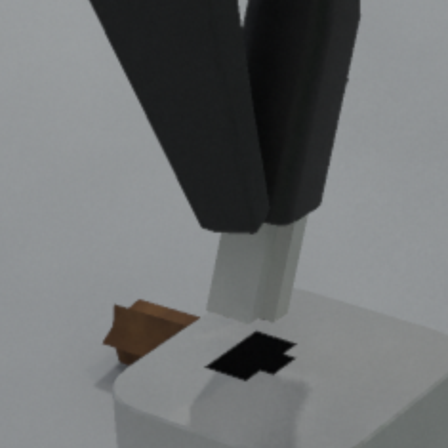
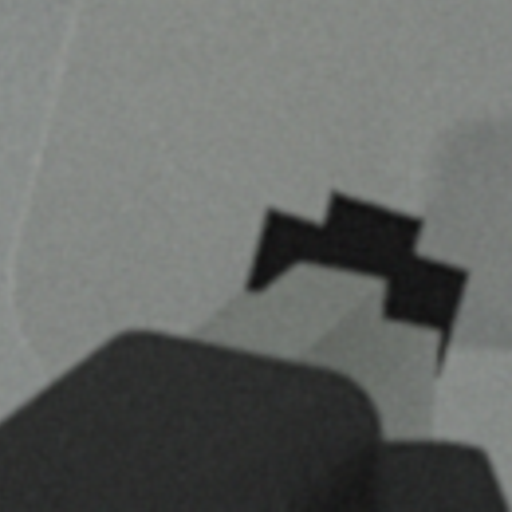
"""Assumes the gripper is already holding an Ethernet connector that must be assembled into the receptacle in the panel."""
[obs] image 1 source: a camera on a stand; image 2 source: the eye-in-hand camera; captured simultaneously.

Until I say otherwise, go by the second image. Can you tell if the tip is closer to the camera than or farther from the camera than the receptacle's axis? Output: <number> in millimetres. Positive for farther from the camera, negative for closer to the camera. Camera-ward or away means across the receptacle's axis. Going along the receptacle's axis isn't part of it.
0.8

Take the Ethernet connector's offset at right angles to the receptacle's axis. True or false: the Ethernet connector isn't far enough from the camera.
False

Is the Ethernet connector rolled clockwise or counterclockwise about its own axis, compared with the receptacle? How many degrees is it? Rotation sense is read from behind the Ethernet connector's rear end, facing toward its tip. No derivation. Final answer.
13 degrees counterclockwise

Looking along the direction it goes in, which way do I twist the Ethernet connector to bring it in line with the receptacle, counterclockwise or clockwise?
Twist it 13° clockwise.

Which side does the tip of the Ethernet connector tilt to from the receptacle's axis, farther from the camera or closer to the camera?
Farther
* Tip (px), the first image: [243, 308]
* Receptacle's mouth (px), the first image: [251, 355]
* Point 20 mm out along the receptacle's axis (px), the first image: [244, 226]
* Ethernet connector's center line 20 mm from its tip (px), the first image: [271, 170]
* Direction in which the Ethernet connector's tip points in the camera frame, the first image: [-0.19, 0.92, 0.34]
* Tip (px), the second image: [336, 367]
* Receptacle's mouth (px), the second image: [353, 292]
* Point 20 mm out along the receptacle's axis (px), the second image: [311, 479]
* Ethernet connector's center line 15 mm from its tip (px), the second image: [236, 462]
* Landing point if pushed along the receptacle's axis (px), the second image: [351, 304]
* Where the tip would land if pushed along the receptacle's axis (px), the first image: [246, 354]

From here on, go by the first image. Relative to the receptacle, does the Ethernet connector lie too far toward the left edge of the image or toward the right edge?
It lies too far toward the left edge.

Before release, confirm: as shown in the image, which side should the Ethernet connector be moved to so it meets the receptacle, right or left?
Right

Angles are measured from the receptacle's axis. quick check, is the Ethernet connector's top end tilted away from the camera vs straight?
yes
